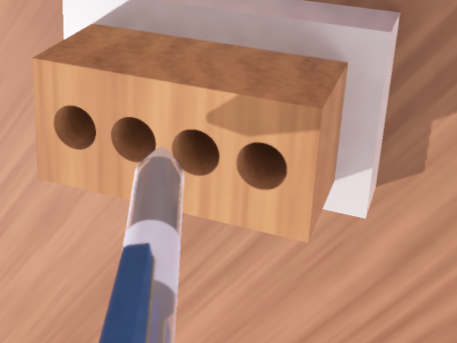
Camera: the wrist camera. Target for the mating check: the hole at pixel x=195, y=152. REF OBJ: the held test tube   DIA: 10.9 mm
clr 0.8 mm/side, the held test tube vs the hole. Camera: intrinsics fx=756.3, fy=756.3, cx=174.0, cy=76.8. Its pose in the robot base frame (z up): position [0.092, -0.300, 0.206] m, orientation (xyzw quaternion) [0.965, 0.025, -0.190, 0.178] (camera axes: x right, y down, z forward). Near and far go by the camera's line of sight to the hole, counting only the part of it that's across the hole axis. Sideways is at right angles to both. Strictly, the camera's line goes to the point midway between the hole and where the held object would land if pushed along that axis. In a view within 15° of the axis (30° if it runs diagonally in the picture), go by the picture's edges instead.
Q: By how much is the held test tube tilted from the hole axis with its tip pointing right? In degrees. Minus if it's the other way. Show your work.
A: Tip at (162, 151)
30 mm back along its center line: (152, 239)
If it were straight, that would be at (102, 215)
The difference has a component of 53.7 px right
At about 5.15 px/mm, that's 53.7 / 5.15 = 10.4 mm
Its tail end leans asin(10.4 / 30) = 20° that way, so its tip points left
So: -20
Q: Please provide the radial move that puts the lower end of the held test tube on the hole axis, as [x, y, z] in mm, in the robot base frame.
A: [3.9, -5.0, 0.0]
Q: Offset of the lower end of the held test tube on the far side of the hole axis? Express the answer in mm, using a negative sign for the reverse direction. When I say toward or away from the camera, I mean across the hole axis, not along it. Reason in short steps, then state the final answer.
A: Tip at (162, 151), hole at (195, 152)
Gap along the axis ≈ 11.2 mm
Pushed straight in, it lands at (180, 131)
Its miss has a component of 5.6 px to the near side
Scale that way ≈ 3.47 px/mm
Offset = 5.6 / 3.47 = 1.6 mm
So: -1.6
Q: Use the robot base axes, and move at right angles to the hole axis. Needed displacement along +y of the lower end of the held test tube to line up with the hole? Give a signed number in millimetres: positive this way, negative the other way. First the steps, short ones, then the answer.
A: Move right ≈ 6.1 mm, along [0.79, -0.61, 0.00]
Move to the far side ≈ 1.6 mm, along [-0.61, -0.79, 0.00]
y: 6.1 × -0.61 + 1.6 × -0.79 = -5.0 mm
So: -5.0
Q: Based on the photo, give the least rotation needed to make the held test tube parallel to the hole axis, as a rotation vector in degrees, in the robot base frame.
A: [-9, -19, 0]
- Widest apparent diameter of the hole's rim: 51 px
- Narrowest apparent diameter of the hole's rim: 42 px
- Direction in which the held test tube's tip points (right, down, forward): [0.05, -0.49, 0.87]
